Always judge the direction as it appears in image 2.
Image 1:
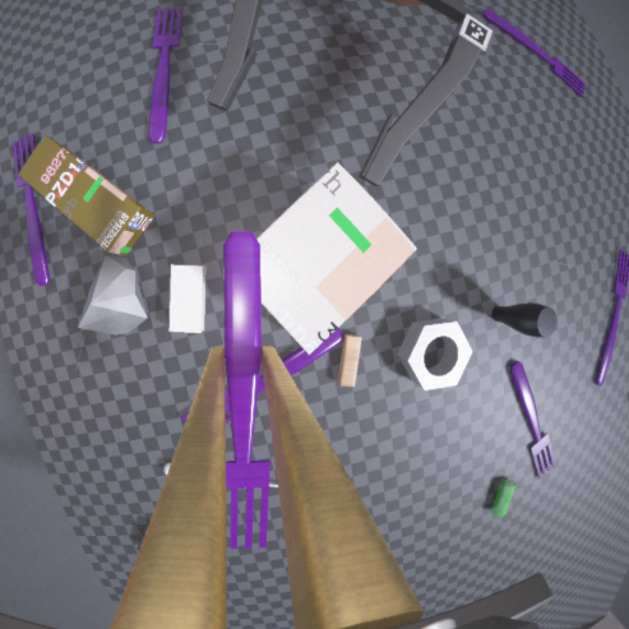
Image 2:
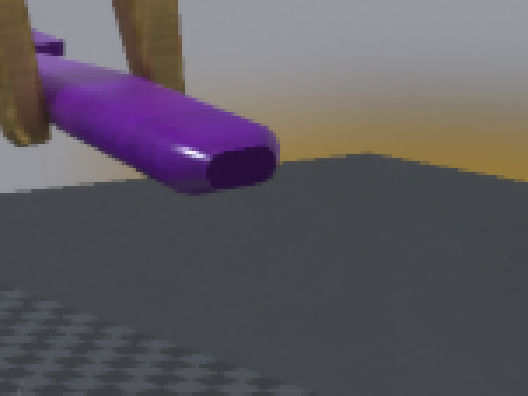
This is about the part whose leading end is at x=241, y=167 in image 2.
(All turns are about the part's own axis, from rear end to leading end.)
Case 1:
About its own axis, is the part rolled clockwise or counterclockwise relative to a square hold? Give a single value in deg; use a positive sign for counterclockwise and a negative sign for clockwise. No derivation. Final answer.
0

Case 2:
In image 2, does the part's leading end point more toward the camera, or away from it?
toward
